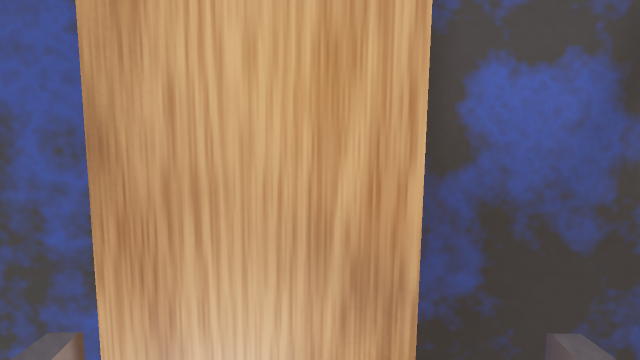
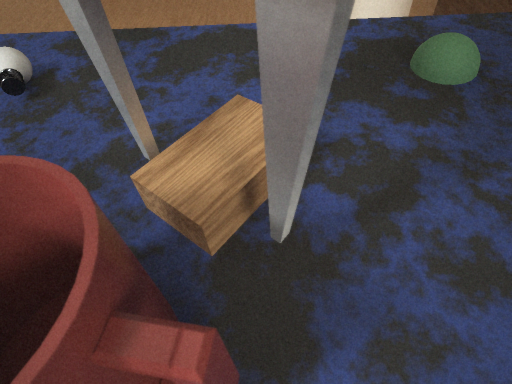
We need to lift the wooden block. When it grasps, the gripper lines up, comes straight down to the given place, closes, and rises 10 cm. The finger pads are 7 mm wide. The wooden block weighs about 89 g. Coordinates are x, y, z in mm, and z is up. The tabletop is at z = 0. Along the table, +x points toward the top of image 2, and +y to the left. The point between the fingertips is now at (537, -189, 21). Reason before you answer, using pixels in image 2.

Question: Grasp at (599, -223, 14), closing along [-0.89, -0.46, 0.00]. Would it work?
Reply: Open fingertips: (240, 92) and (304, 167)
Their height above the table: 14 mm
Way in: clear.
The fingers overlap it by 15 mm from their tips.
They meet a corner or a slope.
That's too steep for friction to hold.
Answer: No.
